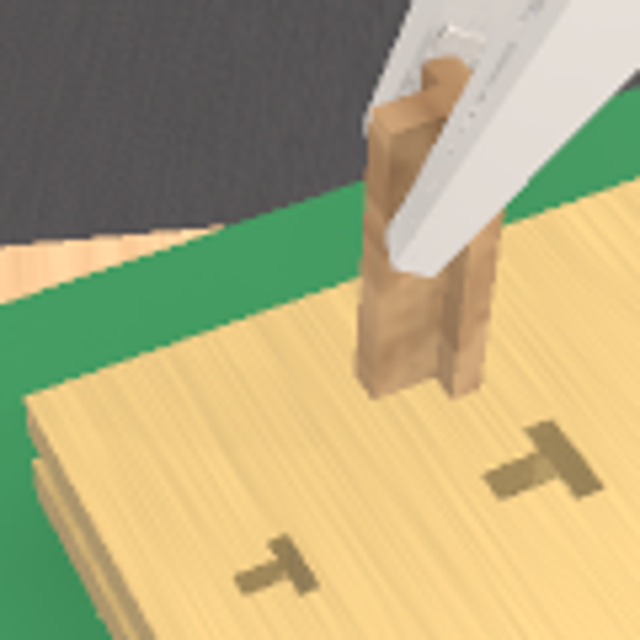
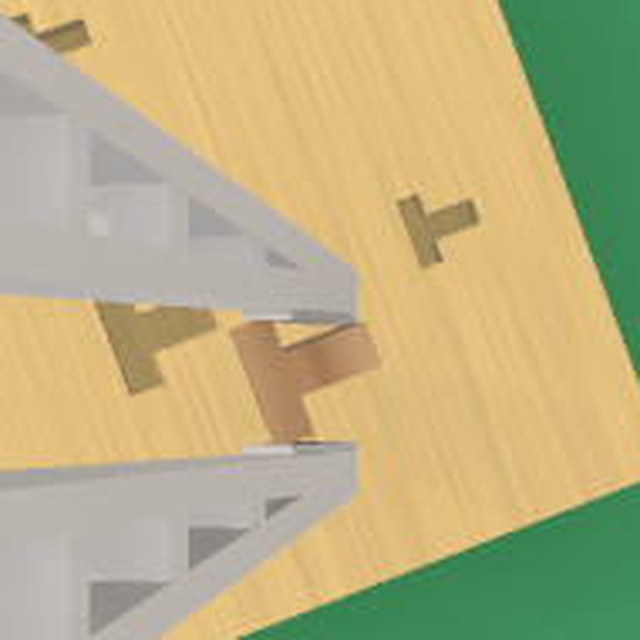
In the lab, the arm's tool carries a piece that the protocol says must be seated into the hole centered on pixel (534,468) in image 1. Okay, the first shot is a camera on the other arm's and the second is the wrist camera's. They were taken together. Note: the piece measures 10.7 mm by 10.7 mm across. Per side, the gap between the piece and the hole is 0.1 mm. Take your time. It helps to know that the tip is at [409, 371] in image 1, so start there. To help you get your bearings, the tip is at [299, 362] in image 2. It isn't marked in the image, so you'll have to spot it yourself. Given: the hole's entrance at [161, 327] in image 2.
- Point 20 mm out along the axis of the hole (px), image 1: [555, 342]
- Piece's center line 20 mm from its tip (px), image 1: [421, 232]
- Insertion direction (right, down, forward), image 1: [-0.01, 0.66, 0.75]
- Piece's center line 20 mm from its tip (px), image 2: [306, 364]
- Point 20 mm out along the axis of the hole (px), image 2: [156, 326]
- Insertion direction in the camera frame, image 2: [-0.12, -0.02, 0.99]
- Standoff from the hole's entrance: 13.2 mm
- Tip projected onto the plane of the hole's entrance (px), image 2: [294, 361]
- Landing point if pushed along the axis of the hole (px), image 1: [402, 452]
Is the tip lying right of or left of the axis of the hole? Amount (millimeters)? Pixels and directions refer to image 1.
14.3 mm left
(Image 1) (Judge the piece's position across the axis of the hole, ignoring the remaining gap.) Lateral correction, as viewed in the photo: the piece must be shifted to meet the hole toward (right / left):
Right
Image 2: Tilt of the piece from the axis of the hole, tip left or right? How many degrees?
0°
